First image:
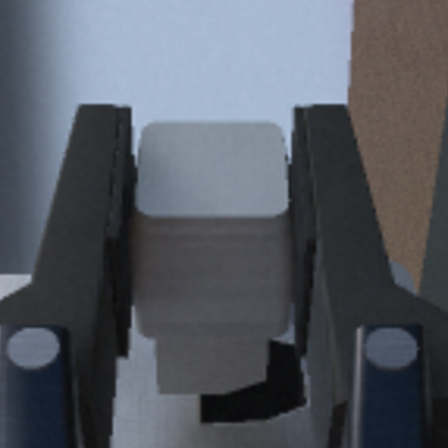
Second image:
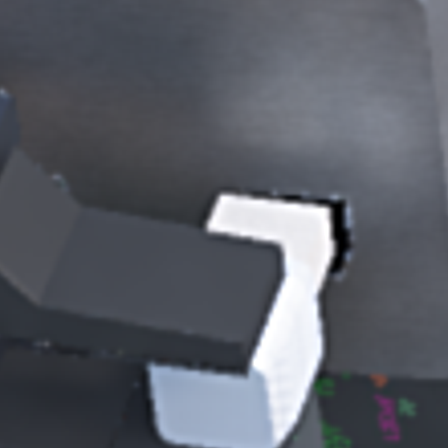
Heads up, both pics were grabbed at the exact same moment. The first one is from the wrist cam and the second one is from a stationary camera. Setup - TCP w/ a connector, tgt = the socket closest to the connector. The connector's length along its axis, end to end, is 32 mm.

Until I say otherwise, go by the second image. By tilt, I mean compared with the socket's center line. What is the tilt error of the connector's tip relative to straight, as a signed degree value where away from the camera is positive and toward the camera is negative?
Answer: -3.1°
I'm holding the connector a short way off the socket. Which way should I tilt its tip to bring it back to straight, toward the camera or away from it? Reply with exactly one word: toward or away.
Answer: away
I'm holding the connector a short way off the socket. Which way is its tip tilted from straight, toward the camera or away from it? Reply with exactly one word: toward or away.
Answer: toward
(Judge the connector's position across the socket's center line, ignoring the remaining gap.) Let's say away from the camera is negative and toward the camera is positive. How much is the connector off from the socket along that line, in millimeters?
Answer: +4.6 mm
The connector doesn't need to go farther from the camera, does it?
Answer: Yes, it does.
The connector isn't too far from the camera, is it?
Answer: No, it isn't.
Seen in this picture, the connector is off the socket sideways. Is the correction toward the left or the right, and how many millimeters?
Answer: Toward the right, 2.1 mm
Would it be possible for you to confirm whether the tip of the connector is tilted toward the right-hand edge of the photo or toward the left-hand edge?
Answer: It is tilted toward the right-hand edge.
